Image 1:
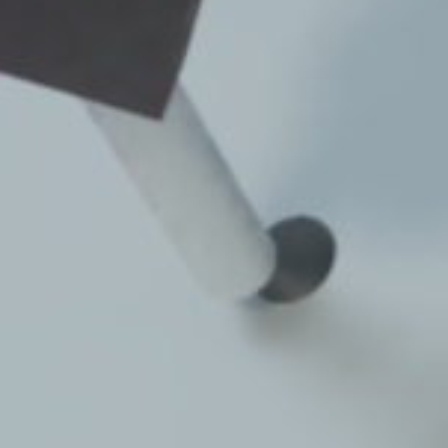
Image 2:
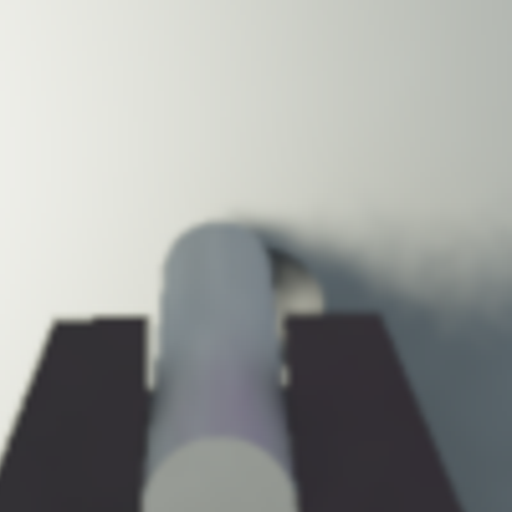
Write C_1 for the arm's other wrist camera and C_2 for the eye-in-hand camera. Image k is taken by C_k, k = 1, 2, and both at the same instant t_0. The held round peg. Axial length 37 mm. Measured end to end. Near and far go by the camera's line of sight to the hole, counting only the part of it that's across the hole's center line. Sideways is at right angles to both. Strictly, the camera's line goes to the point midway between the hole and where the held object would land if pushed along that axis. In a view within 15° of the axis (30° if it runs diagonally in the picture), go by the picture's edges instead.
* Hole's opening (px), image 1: (291, 259)
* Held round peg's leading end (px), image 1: (235, 262)
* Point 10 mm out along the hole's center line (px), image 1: (202, 161)
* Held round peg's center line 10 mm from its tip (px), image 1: (167, 152)
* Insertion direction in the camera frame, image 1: [0.49, 0.58, 0.65]
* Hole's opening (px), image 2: (260, 309)
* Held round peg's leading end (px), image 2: (216, 274)
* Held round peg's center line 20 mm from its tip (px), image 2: (217, 382)
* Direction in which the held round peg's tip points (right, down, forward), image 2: [-0.01, 0.00, 1.00]
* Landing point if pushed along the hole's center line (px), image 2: (220, 270)
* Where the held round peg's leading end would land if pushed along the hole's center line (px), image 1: (256, 285)
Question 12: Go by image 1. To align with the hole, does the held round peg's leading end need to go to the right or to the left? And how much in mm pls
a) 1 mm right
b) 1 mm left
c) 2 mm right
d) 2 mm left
c
